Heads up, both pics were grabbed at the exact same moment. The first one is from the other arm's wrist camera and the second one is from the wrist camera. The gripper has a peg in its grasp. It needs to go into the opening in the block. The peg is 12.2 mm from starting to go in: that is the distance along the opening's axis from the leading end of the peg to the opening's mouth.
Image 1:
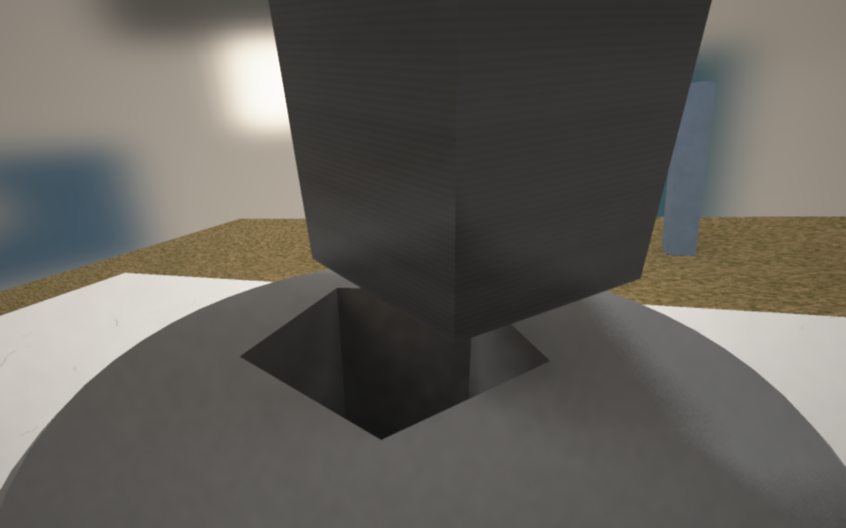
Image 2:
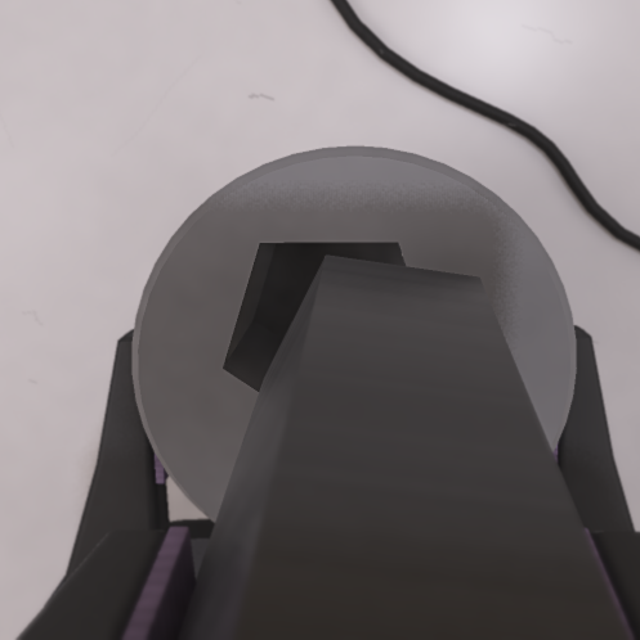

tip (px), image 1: (470, 244)
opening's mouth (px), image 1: (397, 334)
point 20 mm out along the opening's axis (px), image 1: (395, 177)
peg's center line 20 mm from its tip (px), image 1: (476, 57)
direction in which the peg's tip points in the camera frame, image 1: [0.03, 0.88, 0.48]
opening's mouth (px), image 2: (330, 333)
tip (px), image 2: (386, 359)
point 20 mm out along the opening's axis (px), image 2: (322, 378)
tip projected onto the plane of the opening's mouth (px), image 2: (383, 334)
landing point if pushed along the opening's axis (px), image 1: (466, 336)

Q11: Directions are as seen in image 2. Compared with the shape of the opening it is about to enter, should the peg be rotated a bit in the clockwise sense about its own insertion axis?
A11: No

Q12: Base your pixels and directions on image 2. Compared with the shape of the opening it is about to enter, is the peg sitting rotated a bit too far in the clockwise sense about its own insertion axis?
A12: Yes

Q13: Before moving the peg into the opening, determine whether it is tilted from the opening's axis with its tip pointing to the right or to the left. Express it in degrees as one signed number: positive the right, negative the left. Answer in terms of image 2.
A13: 1

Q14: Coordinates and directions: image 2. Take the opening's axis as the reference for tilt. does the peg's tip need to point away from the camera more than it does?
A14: yes

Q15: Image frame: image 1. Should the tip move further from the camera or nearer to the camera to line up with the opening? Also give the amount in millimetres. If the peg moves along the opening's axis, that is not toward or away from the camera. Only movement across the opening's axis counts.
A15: further, 0.2 mm
